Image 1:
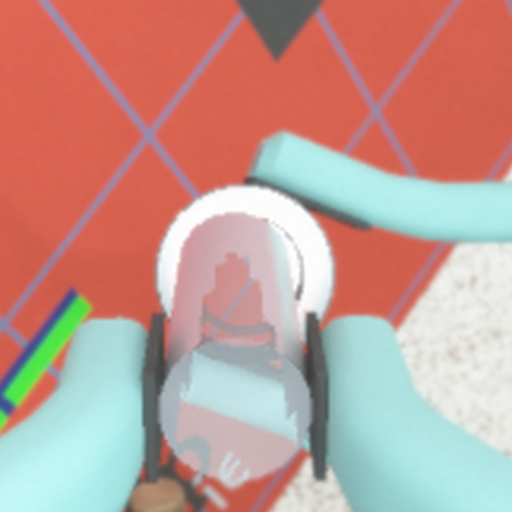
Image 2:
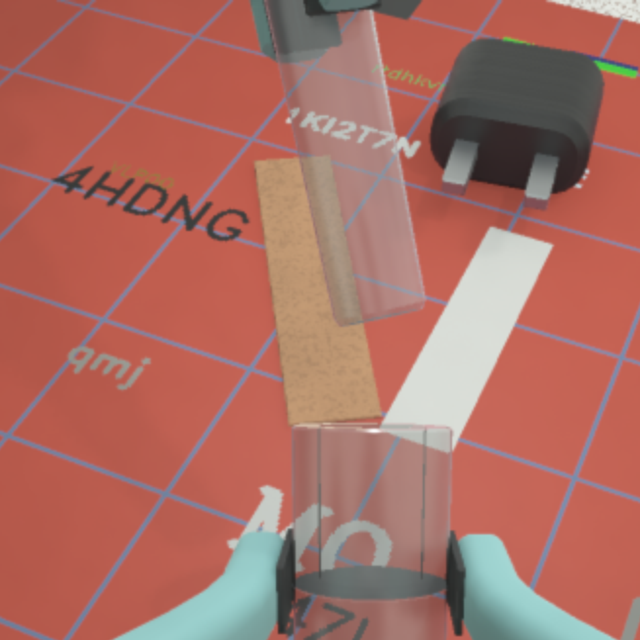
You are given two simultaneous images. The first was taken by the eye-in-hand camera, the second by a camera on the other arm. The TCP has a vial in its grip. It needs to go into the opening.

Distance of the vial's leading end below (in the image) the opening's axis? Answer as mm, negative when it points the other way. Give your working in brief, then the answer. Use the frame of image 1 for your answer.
Tip at [234, 264], opening at [245, 275]
Gap along the axis ≈ 14.8 mm
Pushed straight in, it lands at [235, 262]
Its miss has a component of 13.4 px up in the image
Scale that way ≈ 8.0 px/mm
Offset = 13.4 / 8.0 = 1.7 mm
So: -1.7
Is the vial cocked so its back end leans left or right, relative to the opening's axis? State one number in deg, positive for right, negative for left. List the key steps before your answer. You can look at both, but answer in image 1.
Tip at [234, 264]
30 mm back along its center line: [234, 345]
If it were straight, that would be at [231, 271]
The difference has a component of 3.4 px right
At about 10.41 px/mm, that's 3.4 / 10.41 = 0.3 mm
Its back end leans asin(0.3 / 30) = 1° that way, so its tip points left
So: 1
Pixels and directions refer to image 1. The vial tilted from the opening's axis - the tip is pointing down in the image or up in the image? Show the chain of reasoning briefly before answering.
Tip at [234, 264]
30 mm back along its center line: [234, 345]
If it were straight, that would be at [231, 271]
The difference has a component of 74.9 px down in the image
At about 10.45 px/mm, that's 74.9 / 10.45 = 7.2 mm
Its back end leans asin(7.2 / 30) = 14° that way, so its tip points up in the image
So: up
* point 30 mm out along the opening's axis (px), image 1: [244, 283]
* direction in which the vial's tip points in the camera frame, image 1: [-0.02, -0.38, 0.93]
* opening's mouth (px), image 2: [372, 426]
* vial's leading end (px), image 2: [381, 317]
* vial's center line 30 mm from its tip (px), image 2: [333, 79]
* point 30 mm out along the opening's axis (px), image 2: [374, 197]
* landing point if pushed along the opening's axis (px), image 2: [380, 425]
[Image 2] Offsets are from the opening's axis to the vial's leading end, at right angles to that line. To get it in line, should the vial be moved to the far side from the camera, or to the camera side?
To the camera side, 1.8 mm.
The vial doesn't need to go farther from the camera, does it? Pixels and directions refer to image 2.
No, it doesn't.
